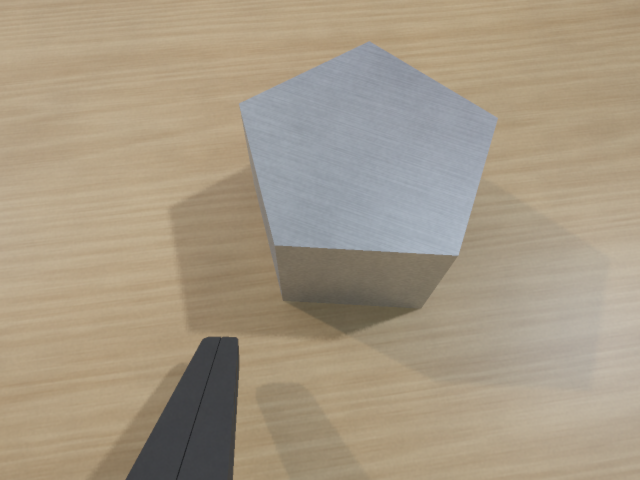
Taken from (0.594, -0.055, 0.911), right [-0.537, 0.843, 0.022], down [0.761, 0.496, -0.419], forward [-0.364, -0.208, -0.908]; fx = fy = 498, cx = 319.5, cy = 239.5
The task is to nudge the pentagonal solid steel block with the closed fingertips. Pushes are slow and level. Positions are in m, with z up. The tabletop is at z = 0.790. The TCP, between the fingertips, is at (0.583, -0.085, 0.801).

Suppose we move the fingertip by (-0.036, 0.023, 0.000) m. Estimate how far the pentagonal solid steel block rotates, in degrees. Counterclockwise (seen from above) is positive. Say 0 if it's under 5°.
15

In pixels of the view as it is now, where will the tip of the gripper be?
(393, 271)

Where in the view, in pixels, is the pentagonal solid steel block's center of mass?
(360, 187)
